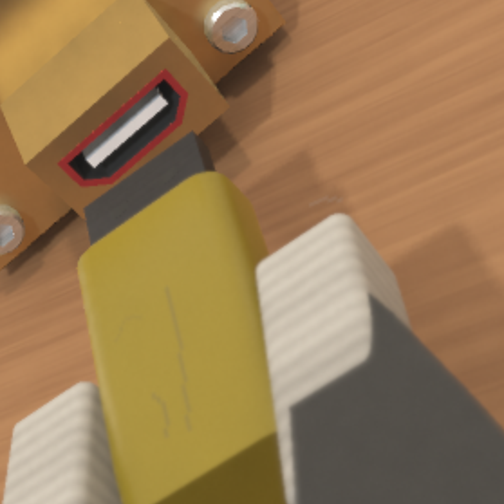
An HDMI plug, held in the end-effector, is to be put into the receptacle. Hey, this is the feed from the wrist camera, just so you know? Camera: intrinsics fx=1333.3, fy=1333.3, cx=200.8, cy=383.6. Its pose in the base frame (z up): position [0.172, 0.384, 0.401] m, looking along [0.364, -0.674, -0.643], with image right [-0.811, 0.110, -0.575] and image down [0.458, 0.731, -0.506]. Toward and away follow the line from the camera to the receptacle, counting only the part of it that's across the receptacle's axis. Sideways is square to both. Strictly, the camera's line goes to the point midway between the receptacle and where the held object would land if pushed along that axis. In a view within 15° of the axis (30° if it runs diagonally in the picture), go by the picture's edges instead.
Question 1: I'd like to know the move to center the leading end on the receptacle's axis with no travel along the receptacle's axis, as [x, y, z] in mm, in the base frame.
[0.5, 0.1, -4.2]

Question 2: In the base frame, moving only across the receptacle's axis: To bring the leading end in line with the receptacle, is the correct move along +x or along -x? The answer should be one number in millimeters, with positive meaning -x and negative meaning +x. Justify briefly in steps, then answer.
Move right ≈ 0.4 mm, along [-0.95, -0.23, -0.22]
Move to the far side ≈ 4.2 mm, along [0.22, 0.05, -0.97]
x: 0.4 × -0.95 + 4.2 × 0.22 = 0.5 mm
Final answer: -0.5

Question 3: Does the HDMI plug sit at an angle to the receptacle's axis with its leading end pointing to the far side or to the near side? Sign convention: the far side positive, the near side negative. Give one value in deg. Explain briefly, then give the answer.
If it were straight, the HDMI plug would be seen about 34° from end-on
It's seen about 38° from end-on
Its rear end leans 38 - 34 = 4° to the far side, so its leading end points to the near side
Final answer: -4

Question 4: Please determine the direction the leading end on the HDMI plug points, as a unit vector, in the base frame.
[0.07, -1.00, 0.02]

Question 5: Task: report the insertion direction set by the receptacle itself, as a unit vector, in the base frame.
[0.24, -0.97, 0.00]

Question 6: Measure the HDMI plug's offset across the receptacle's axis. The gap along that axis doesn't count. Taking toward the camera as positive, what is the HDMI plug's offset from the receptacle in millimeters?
4.2 mm

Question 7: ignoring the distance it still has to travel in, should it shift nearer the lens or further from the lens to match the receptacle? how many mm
further from the lens, 4.2 mm

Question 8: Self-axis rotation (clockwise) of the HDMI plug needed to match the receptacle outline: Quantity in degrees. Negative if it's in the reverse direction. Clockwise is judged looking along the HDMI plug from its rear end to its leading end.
0

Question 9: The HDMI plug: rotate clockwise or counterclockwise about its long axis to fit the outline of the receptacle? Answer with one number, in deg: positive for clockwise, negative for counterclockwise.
0

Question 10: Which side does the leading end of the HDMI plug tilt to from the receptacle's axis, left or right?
Right

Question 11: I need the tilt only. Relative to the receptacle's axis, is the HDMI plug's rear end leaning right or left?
Left

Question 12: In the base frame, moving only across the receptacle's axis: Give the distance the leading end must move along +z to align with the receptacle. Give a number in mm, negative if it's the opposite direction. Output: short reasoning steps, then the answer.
Move right ≈ 0.4 mm, along [-0.95, -0.23, -0.22]
Move to the far side ≈ 4.2 mm, along [0.22, 0.05, -0.97]
z: 0.4 × -0.22 + 4.2 × -0.97 = -4.2 mm
Final answer: -4.2
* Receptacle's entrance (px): [128, 135]
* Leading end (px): [150, 181]
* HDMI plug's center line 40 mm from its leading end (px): [225, 475]
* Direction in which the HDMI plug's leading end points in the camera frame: [-0.18, -0.70, 0.69]
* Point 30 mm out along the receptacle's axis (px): [209, 278]
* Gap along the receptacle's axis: 16.7 mm
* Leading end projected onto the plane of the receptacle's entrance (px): [109, 108]
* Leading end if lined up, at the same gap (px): [170, 209]
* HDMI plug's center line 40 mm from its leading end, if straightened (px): [286, 425]
